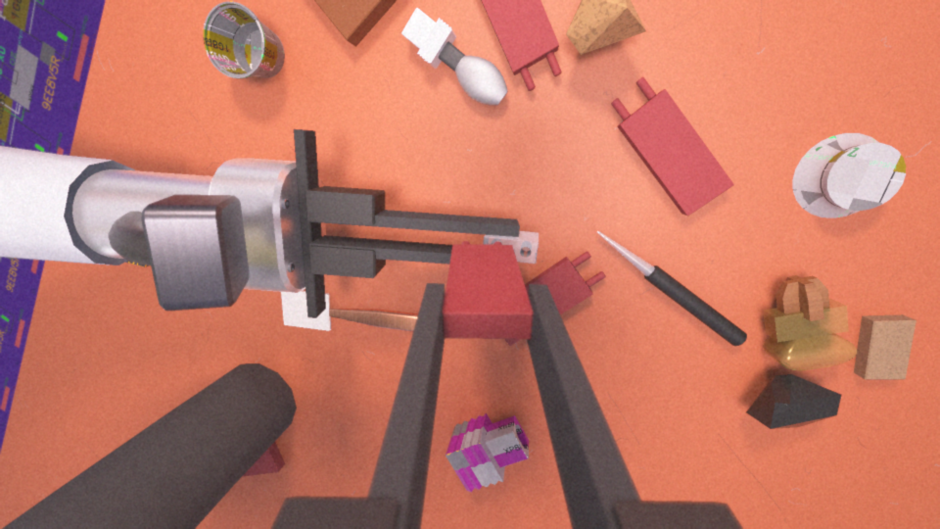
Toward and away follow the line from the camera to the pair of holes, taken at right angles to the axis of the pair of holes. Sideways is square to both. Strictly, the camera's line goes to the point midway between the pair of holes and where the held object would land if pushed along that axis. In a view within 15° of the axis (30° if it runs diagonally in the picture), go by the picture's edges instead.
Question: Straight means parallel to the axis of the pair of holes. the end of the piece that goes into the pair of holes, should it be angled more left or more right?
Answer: right
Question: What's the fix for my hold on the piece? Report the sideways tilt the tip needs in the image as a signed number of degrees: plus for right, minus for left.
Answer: 11°
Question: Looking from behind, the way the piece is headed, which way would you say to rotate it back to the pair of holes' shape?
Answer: Clockwise.
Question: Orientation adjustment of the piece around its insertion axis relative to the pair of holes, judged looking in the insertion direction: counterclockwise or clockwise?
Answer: clockwise
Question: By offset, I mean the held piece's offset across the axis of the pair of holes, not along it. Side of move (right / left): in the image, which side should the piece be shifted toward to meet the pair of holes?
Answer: Right
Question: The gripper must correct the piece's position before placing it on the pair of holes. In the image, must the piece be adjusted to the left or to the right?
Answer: To the right
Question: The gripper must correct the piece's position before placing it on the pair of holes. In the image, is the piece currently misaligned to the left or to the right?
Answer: To the left
